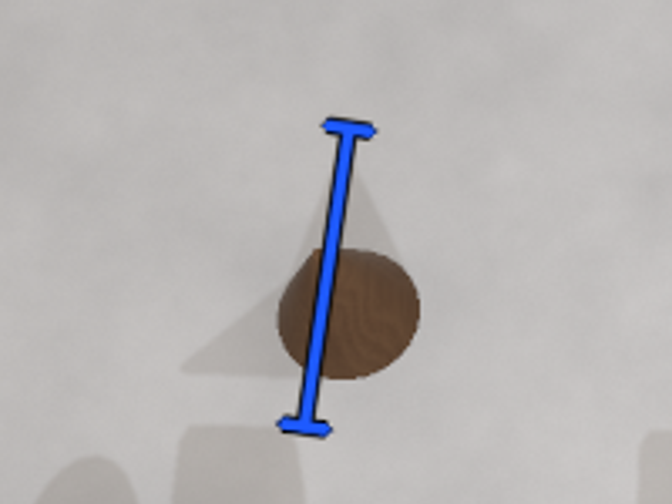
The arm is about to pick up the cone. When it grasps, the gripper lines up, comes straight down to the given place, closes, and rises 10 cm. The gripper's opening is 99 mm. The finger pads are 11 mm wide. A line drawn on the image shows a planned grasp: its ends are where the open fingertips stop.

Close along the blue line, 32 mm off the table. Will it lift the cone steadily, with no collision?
Yes.
